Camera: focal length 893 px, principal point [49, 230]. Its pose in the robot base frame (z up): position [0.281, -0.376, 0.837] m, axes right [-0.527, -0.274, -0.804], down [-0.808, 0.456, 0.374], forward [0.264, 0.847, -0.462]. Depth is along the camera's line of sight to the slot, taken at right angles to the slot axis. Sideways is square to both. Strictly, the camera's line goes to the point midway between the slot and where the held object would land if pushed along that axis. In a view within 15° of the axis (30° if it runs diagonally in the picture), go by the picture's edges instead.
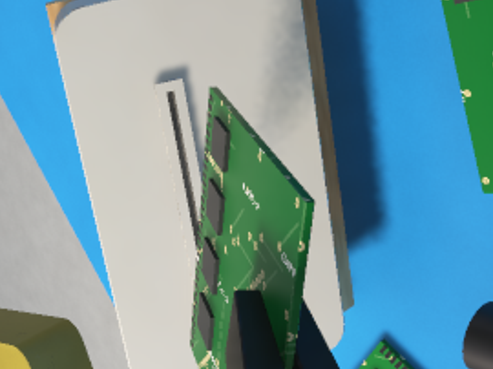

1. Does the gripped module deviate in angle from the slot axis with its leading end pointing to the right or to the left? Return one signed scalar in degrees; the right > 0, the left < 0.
0.0
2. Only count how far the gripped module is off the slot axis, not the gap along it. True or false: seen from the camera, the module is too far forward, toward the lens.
True
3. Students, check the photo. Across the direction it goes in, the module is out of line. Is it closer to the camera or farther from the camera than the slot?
Closer
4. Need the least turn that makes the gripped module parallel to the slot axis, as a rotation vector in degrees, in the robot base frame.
[1, 2, 3]
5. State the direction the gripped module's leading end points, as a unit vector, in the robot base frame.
[0.59, 0.60, -0.54]
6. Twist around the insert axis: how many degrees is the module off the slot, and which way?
13.3°, clockwise
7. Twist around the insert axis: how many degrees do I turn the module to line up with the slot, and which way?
13.3°, counterclockwise
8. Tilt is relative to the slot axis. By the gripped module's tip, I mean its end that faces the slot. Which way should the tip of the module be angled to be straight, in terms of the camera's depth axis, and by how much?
Away from the camera, 4.0°
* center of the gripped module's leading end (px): [202, 223]
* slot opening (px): [193, 214]
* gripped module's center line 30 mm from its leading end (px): [232, 281]
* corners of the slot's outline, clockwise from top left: [167, 96], [174, 94], [217, 321], [210, 323]
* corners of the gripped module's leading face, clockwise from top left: [208, 91], [216, 91], [196, 340], [190, 340]
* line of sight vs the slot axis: 21.6°
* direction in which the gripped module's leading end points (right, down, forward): [-0.05, -0.40, 0.91]
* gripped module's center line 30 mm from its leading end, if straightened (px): [228, 273]
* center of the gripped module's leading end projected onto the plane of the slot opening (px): [187, 194]
